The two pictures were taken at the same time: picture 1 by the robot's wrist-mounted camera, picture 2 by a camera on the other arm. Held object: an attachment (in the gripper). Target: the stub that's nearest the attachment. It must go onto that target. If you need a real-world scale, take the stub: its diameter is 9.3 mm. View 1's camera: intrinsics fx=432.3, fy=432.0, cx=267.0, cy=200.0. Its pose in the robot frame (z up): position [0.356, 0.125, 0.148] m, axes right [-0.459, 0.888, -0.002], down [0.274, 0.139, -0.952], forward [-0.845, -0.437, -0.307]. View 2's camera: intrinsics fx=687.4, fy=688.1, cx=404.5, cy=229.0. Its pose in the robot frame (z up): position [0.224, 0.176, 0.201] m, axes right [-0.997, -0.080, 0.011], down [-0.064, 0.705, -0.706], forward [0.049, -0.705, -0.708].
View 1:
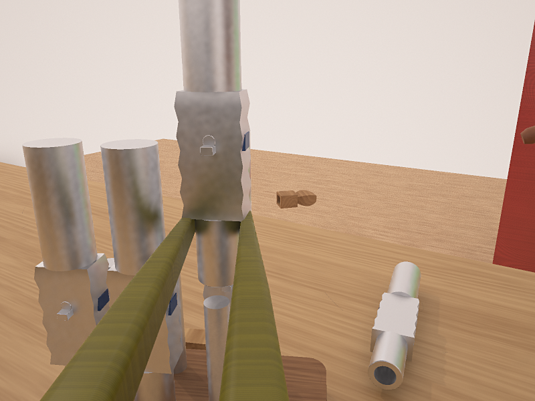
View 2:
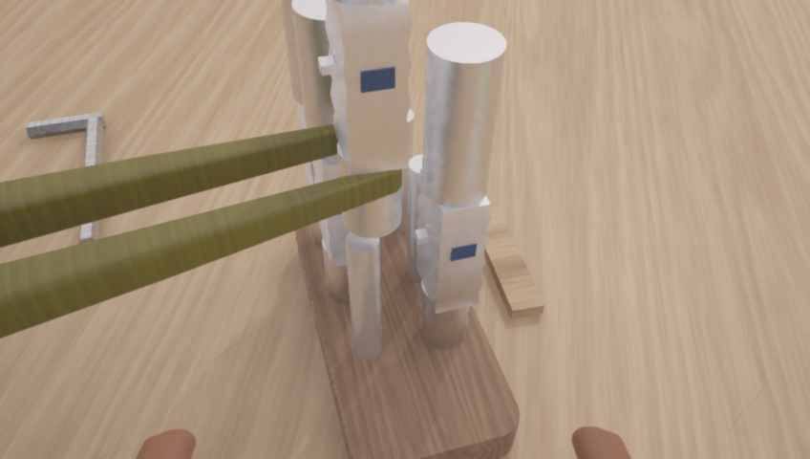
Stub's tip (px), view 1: (216, 302)
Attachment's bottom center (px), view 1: (220, 276)
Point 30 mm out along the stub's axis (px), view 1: (213, 222)
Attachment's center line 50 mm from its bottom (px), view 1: (214, 136)
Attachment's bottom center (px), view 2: (372, 217)
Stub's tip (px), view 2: (362, 239)
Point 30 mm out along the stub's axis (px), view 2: (358, 153)
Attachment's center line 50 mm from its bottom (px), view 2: (366, 48)
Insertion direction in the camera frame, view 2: [-0.01, 0.71, 0.71]
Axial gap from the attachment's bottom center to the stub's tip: 8.6 mm
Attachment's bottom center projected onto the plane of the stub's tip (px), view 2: (372, 240)
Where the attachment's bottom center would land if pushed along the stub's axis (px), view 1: (221, 298)
